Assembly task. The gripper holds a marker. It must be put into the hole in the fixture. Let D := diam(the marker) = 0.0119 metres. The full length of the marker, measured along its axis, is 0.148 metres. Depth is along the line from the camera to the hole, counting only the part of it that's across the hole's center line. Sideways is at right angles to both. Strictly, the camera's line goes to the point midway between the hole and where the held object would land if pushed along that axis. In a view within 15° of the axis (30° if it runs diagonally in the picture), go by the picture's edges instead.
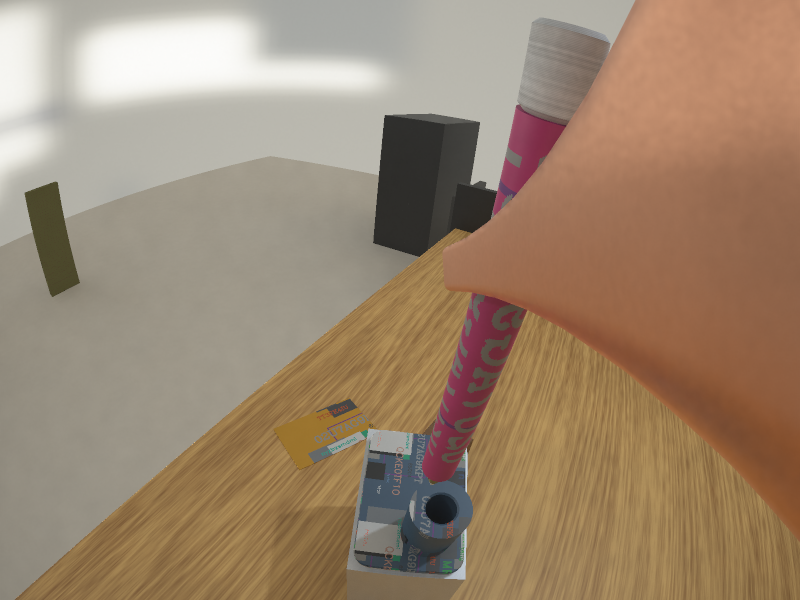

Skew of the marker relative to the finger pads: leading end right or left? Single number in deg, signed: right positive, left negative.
2.7
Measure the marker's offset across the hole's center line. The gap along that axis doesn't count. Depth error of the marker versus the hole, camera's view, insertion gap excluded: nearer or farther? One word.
farther
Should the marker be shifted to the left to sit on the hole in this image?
No
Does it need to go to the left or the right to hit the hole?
right
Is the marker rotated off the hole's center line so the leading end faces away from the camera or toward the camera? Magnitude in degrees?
0.6° toward
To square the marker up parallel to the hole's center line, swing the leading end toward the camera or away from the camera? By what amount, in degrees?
0.6° away
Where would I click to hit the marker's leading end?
(431, 483)
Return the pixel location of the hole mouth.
(441, 508)
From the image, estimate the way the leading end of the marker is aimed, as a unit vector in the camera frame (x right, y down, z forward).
[-0.09, 0.75, 0.66]
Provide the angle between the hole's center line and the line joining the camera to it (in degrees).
20.5
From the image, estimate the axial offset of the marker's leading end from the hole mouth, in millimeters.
15.5
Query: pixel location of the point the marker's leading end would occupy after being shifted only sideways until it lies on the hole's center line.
(448, 496)
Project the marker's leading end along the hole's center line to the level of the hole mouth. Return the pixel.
(425, 496)
